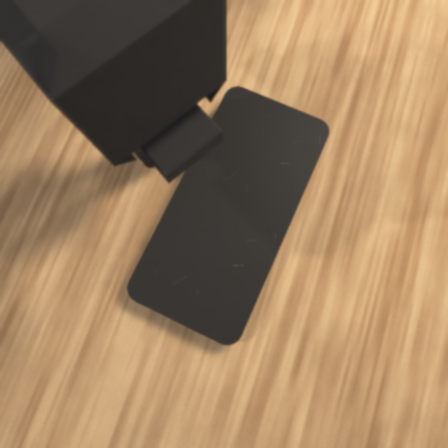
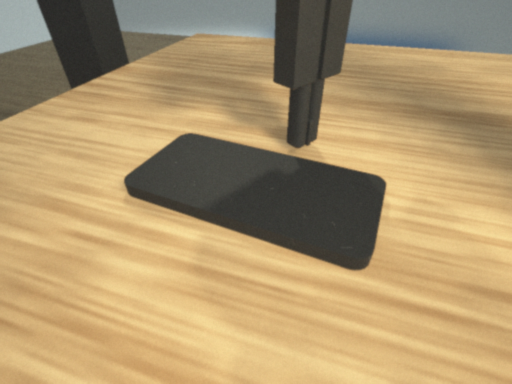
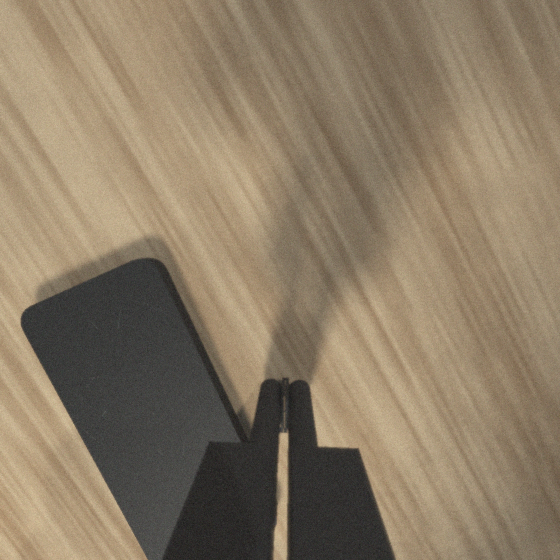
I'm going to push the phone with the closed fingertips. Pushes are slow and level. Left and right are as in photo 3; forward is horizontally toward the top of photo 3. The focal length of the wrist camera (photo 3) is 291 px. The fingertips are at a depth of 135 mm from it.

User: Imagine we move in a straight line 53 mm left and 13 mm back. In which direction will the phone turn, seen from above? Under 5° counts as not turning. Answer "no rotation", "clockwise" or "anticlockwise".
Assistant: no rotation

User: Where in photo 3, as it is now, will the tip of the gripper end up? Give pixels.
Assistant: (174, 415)

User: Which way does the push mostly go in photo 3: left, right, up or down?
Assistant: left

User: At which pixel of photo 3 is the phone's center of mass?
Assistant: (157, 419)

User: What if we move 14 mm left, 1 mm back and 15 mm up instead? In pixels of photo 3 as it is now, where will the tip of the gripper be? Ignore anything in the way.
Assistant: (251, 411)

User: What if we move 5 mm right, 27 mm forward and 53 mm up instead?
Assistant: (300, 398)

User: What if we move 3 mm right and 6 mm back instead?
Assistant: (290, 404)
